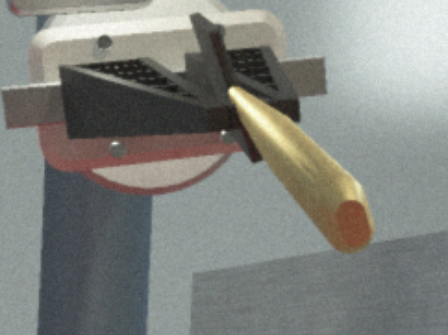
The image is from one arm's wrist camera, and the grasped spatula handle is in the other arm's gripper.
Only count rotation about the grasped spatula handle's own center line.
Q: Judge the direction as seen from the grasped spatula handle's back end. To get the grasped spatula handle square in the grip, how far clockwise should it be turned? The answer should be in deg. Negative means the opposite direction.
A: -14
